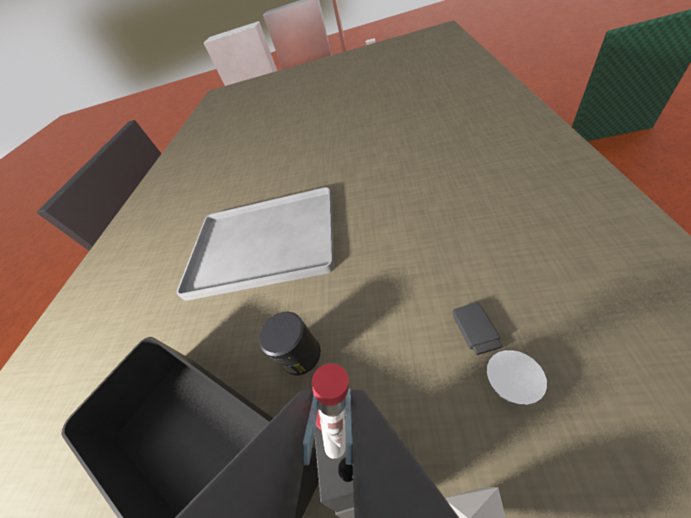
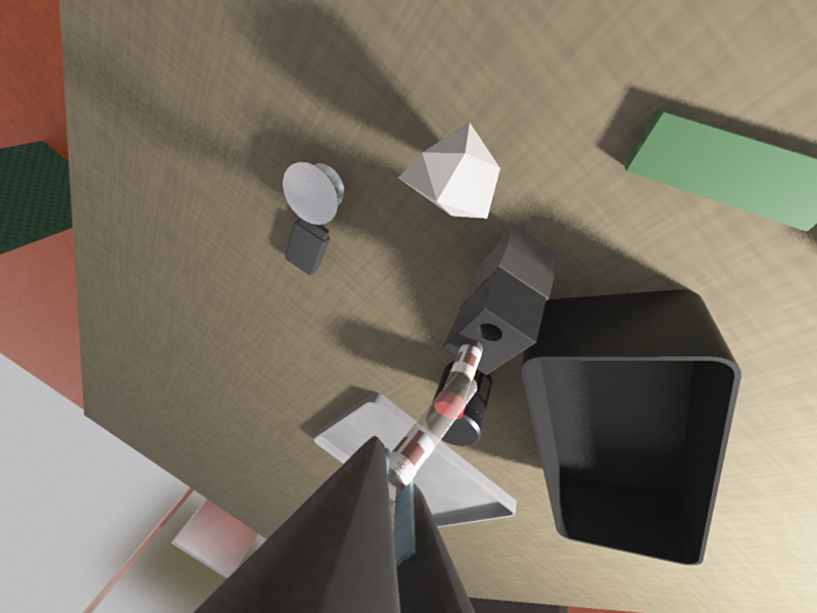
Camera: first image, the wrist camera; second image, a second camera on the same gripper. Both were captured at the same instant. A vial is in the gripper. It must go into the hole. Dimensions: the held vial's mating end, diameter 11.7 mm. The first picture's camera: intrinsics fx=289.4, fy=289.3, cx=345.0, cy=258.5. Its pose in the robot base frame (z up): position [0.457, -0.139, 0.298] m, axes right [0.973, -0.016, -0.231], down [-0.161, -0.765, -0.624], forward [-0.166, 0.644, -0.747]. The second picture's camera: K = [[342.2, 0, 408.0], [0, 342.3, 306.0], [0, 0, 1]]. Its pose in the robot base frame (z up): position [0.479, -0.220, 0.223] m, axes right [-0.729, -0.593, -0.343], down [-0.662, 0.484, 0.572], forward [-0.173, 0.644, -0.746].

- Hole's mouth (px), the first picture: (348, 468)
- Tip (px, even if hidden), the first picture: (335, 446)
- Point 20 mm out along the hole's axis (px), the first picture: (339, 459)
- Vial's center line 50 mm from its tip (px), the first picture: (332, 408)
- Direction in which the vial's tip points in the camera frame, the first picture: [0.00, 0.76, 0.65]
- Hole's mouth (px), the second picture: (489, 332)
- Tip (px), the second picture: (466, 381)
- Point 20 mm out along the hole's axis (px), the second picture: (479, 361)
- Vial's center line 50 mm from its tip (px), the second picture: (402, 464)
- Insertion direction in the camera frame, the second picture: [0.40, -0.66, 0.64]
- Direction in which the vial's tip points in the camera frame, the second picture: [0.59, -0.48, 0.65]
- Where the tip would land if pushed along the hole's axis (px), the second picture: (484, 333)
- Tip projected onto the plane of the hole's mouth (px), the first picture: (349, 462)
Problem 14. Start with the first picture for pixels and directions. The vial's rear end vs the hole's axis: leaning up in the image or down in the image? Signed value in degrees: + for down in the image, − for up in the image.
-1
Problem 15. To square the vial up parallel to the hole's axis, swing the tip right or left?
Right
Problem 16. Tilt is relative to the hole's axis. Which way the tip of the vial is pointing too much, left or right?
It points too much to the left.
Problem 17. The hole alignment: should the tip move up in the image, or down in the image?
Down
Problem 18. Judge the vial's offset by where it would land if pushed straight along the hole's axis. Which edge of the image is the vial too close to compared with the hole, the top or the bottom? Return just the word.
top
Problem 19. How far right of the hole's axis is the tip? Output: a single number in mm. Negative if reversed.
+1.0
